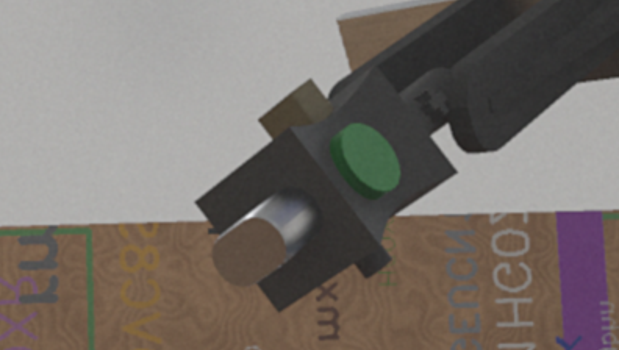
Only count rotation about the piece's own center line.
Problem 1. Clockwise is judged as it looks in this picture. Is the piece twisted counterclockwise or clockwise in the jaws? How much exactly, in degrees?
25 degrees counterclockwise
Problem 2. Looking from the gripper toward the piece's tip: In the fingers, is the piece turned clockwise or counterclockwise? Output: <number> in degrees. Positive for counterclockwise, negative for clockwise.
-25
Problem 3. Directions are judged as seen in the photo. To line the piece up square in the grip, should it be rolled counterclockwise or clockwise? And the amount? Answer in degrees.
25 degrees clockwise
